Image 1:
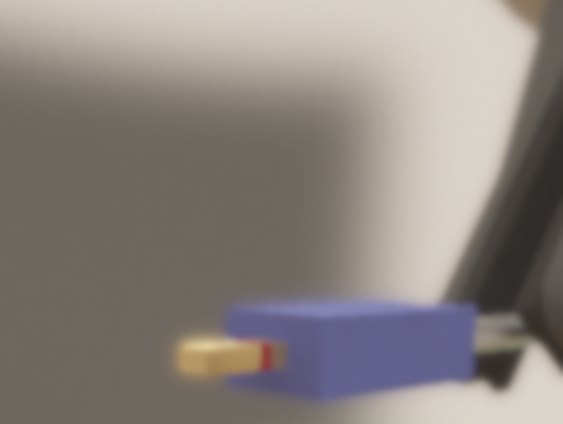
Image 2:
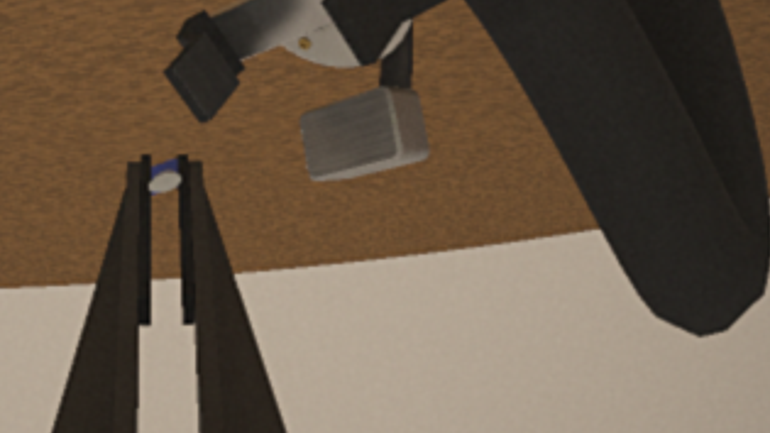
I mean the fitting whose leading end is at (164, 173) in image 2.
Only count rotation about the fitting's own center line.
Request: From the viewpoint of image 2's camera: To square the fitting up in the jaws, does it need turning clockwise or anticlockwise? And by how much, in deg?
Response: Clockwise, 18°
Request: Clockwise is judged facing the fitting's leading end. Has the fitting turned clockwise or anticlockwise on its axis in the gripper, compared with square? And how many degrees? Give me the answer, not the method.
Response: Clockwise, 18°
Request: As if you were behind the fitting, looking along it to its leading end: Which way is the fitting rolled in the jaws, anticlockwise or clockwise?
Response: Anticlockwise
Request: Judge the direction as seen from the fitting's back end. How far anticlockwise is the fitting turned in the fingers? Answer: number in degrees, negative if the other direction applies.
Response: +18
